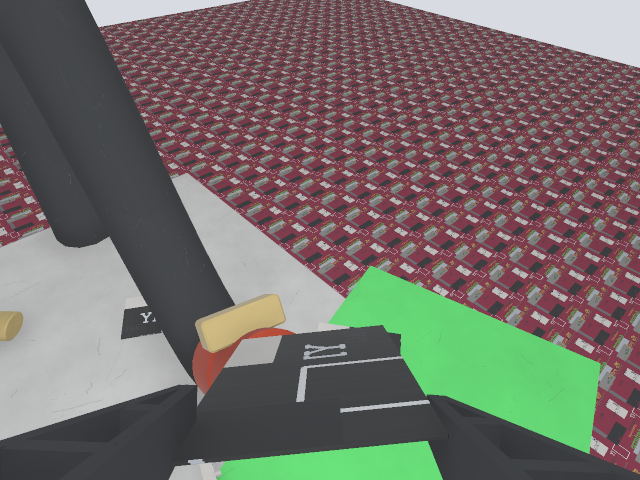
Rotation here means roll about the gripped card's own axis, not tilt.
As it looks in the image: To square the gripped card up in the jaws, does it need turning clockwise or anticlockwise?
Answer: Clockwise
